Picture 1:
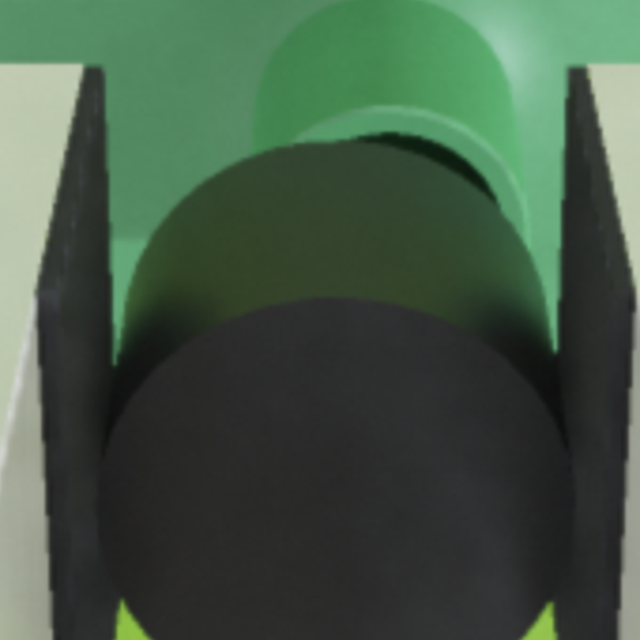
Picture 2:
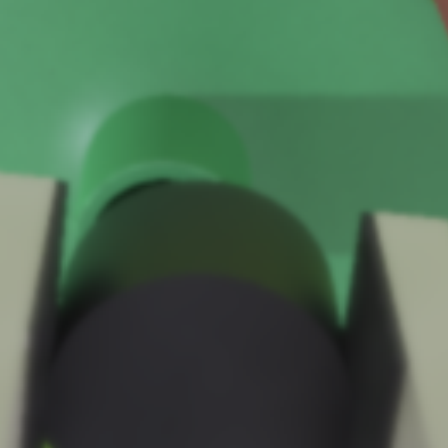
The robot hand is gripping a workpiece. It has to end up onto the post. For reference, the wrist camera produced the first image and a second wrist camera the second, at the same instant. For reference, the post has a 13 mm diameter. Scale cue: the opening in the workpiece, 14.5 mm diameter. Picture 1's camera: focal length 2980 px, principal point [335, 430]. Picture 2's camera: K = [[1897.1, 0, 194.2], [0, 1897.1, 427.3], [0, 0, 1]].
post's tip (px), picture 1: [388, 241]
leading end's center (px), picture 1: [335, 336]
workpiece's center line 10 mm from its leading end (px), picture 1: [335, 444]
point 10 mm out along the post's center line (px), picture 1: [392, 335]
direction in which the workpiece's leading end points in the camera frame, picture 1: [0.00, -0.46, 0.89]
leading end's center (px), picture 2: [198, 308]
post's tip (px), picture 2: [164, 250]
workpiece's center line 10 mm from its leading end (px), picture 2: [198, 374]
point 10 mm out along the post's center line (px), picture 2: [161, 306]
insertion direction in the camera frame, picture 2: [0.00, -0.46, 0.89]
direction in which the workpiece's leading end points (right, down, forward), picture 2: [0.00, -0.46, 0.89]
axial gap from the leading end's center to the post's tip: 9.9 mm
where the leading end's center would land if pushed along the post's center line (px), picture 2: [197, 252]
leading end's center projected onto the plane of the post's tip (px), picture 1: [335, 243]
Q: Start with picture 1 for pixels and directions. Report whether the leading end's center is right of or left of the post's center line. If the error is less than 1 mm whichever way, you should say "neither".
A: left
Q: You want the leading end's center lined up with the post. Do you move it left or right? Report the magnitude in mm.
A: 2.4 mm right
